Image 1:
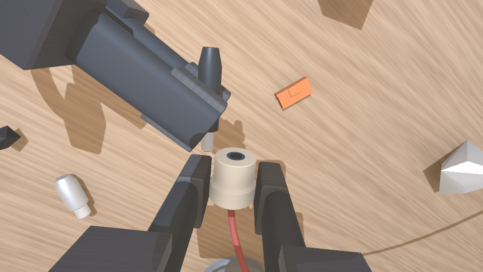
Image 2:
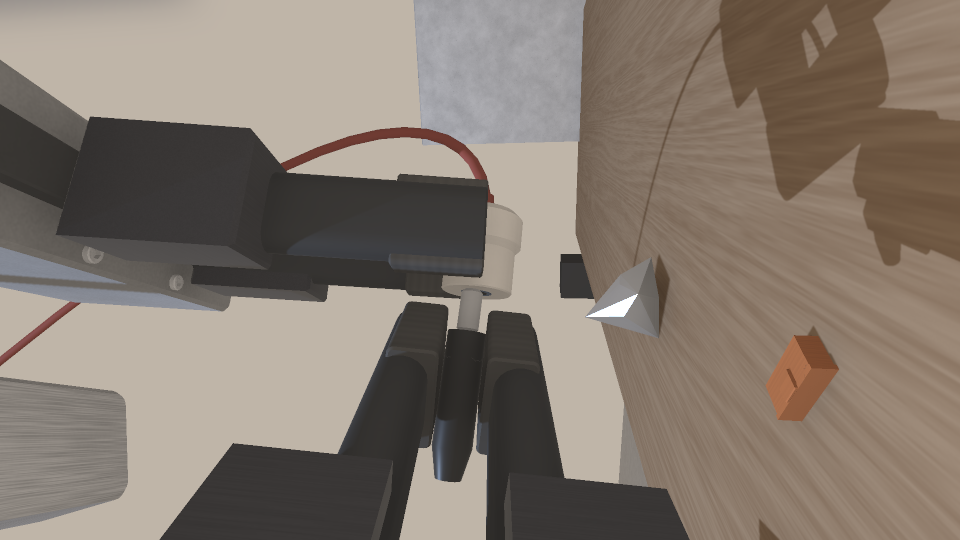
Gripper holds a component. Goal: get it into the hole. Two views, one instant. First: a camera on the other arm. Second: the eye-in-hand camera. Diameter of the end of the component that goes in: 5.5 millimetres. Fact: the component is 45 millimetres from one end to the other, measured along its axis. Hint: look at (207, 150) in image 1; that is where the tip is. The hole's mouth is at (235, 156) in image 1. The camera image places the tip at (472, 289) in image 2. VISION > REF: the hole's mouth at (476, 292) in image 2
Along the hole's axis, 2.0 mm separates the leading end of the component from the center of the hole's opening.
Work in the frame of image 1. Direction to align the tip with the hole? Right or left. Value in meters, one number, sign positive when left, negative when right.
-0.0138
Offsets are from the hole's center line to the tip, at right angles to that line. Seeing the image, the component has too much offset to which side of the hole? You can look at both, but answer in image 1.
The left
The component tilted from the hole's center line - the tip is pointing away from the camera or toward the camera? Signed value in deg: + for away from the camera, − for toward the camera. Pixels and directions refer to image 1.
1
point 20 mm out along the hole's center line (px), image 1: (240, 115)
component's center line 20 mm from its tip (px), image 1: (208, 109)
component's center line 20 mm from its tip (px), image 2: (462, 368)
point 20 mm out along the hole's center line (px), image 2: (468, 363)
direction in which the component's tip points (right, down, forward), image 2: [0.12, -0.96, 0.25]
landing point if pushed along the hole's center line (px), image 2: (473, 282)
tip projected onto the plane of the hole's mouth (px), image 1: (206, 154)
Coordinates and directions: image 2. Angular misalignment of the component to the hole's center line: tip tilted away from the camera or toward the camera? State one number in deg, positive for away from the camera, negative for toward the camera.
1
